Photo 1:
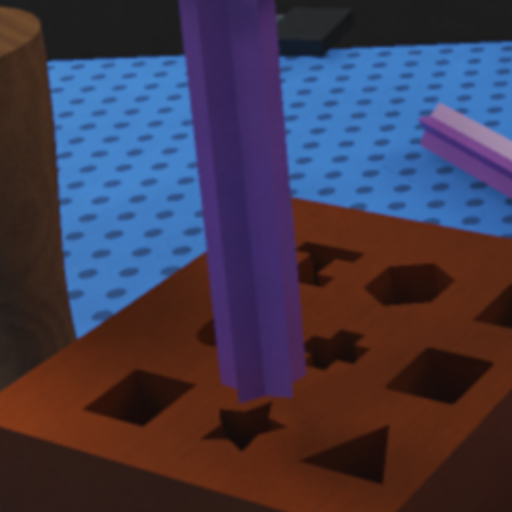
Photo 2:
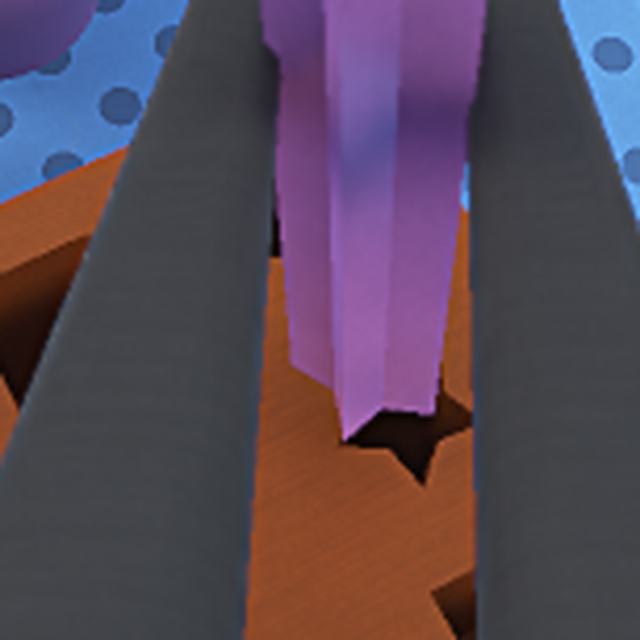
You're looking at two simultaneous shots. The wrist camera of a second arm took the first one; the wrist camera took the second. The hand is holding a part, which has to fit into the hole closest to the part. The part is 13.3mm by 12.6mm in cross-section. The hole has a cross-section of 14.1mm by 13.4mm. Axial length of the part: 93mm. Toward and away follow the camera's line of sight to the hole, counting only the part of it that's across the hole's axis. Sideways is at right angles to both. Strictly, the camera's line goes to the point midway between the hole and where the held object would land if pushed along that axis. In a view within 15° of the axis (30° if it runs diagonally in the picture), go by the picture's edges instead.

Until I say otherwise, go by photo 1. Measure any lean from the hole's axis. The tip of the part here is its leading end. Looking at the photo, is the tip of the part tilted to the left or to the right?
To the left.
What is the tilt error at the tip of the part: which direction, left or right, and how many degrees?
Left, 5°
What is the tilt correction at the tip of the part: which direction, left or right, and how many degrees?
Right, 5°
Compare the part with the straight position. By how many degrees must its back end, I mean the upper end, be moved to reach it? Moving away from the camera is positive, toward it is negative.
-6°
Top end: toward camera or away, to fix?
toward
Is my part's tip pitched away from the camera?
No.
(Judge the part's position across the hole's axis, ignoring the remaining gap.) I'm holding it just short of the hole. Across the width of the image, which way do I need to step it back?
To the left.
